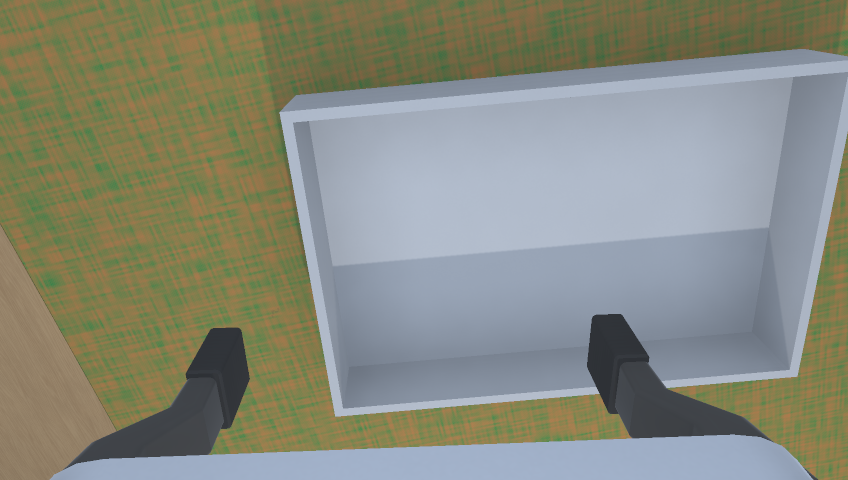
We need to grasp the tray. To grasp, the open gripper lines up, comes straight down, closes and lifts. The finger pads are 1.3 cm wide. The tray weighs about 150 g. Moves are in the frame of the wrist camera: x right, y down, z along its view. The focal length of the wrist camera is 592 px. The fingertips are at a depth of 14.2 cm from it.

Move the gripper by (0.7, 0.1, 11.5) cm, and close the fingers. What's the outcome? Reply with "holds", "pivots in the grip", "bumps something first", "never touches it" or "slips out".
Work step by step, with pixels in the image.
Open fingertips: (343, 304) and (532, 297)
Their height above the table: 1.7 cm
Way in: a finger hits the tray at (322, 308).
Answer: bumps something first

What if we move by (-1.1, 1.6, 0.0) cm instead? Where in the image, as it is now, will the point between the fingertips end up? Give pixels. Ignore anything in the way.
(373, 416)

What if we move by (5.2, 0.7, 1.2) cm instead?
(617, 367)

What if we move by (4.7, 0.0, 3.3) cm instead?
(577, 327)
